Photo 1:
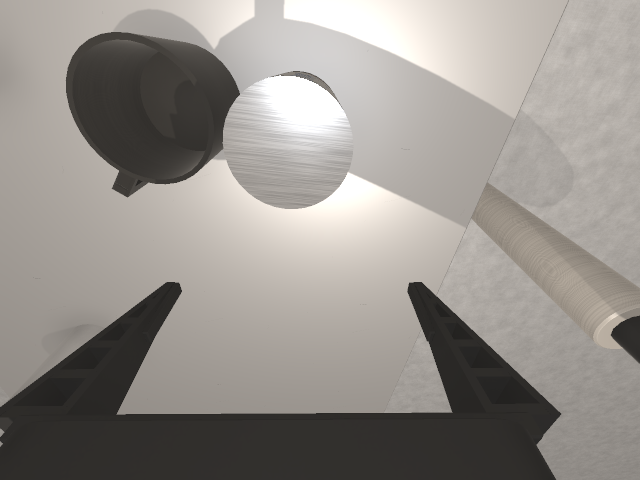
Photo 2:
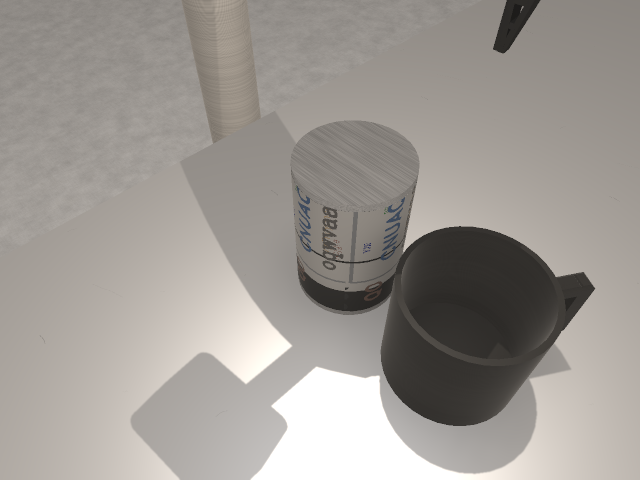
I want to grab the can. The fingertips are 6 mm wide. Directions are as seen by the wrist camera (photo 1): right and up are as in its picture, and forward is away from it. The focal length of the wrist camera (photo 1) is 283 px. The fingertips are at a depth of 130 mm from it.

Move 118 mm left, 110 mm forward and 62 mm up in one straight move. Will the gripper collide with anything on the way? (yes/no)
no

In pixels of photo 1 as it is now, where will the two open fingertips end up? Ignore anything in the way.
[105, 192] and [229, 192]

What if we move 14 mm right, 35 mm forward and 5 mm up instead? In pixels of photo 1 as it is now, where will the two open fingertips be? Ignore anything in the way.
[234, 268] and [412, 268]

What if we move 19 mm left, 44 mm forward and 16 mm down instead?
[184, 301] and [354, 300]

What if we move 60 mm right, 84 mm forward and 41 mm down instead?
[315, 322] and [453, 322]

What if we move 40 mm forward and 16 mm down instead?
[213, 302] and [387, 302]
